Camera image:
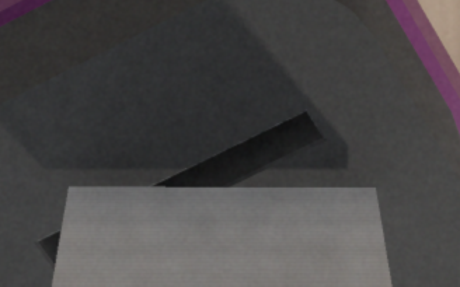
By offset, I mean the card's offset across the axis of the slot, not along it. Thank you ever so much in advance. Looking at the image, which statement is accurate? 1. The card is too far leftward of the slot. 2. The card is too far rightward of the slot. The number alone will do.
2
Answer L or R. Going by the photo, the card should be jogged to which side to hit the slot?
L
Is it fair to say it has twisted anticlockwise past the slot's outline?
No
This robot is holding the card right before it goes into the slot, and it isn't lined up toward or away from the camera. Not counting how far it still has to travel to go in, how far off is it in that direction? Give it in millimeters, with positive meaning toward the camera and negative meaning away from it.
+0.6 mm
